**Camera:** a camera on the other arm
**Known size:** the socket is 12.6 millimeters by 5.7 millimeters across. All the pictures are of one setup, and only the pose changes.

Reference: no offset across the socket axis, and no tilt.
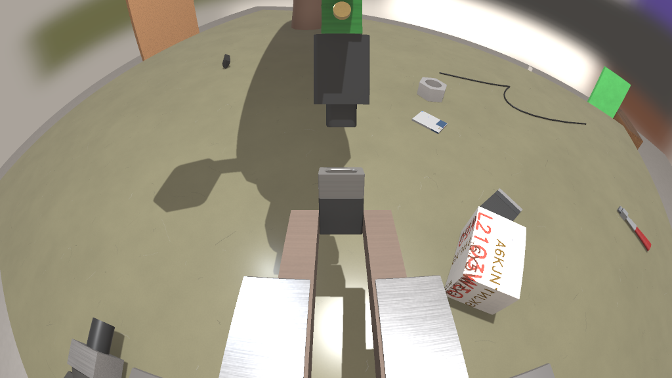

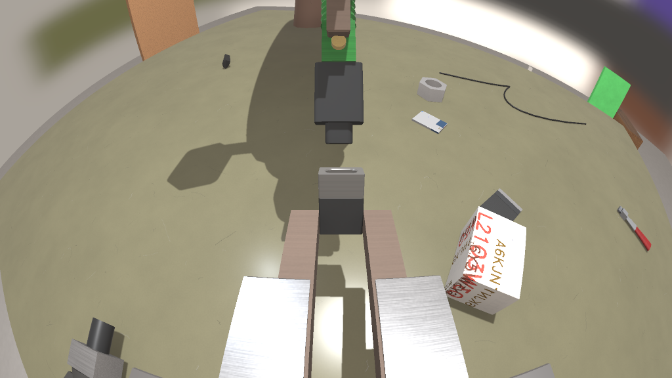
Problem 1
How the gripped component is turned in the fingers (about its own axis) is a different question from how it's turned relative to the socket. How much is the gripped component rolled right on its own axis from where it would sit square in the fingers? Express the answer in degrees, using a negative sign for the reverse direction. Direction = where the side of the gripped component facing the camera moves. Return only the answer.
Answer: 0.0
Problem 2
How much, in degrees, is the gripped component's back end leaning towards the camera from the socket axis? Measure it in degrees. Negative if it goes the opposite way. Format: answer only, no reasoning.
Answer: -14.3
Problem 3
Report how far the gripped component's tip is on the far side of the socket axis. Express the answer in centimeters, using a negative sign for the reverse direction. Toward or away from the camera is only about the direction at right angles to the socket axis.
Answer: 0.9
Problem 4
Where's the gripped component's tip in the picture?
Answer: [339, 143]
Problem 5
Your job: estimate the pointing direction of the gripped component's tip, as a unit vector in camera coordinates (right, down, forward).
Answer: [0.00, 1.00, 0.08]

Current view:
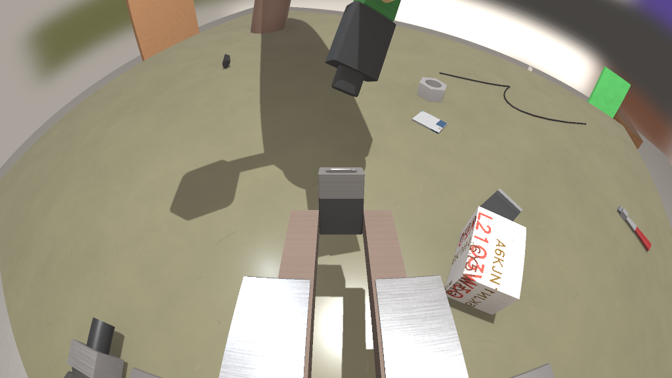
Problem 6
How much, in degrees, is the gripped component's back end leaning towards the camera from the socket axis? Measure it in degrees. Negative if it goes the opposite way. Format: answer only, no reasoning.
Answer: -8.9
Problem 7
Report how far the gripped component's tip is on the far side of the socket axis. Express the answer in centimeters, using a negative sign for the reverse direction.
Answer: 0.1
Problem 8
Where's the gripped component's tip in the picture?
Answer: [344, 91]
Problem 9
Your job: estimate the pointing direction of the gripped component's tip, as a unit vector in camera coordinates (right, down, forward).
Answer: [-0.31, 0.93, 0.18]

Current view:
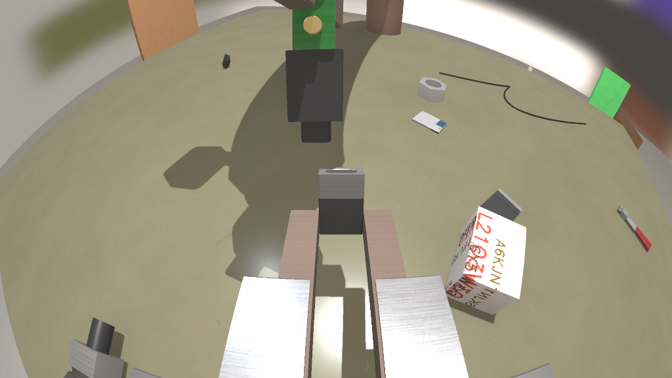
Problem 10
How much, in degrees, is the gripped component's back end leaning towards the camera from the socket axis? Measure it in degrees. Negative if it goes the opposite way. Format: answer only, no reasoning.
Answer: 6.9
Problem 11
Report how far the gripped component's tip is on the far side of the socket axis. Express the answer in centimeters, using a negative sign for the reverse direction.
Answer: 0.1
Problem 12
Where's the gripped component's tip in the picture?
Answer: [316, 141]
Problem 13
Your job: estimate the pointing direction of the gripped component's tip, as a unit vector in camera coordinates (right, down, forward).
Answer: [0.00, 0.90, 0.44]

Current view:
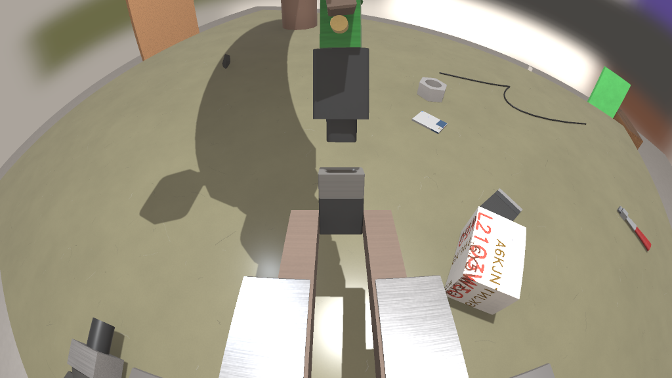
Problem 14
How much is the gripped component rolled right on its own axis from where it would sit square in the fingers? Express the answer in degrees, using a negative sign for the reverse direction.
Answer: -7.3
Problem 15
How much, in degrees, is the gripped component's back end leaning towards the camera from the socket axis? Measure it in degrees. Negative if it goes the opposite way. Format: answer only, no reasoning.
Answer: -2.5
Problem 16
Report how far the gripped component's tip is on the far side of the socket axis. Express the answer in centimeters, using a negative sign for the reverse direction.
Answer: -0.2
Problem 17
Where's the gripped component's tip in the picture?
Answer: [341, 141]
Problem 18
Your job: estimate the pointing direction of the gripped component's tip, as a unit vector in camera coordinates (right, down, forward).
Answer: [0.00, 0.96, 0.29]

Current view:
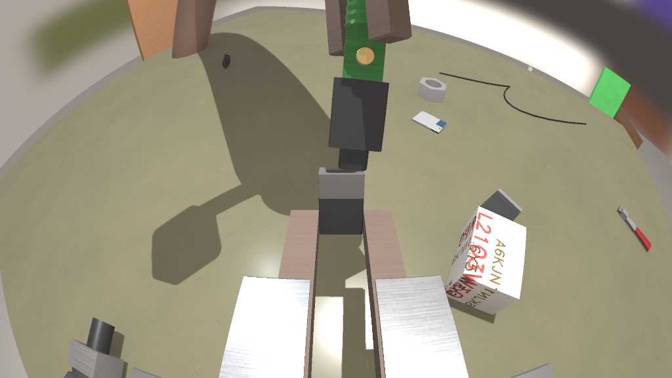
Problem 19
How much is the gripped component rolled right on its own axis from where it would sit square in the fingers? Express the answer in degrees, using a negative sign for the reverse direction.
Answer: -30.1
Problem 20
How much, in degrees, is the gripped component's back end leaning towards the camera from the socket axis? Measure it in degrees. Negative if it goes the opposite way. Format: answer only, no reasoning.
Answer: 0.5
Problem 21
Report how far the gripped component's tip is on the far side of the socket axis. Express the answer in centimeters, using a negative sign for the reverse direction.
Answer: 0.1
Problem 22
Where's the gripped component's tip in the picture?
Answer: [352, 168]
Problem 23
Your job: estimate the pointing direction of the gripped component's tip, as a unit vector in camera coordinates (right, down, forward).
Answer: [-0.08, 0.94, 0.34]

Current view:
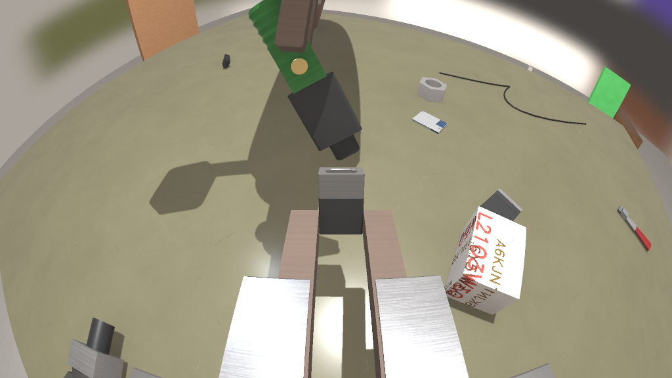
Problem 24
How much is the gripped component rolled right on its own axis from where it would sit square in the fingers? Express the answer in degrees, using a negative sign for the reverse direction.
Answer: -2.6
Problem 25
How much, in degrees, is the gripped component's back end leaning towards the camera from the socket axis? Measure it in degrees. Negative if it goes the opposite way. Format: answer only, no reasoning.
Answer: 11.9
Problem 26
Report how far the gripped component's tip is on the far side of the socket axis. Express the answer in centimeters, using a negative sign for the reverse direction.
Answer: 1.3
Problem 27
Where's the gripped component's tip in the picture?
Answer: [348, 154]
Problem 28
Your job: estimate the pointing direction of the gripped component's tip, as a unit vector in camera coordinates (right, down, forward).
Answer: [0.45, 0.77, 0.45]
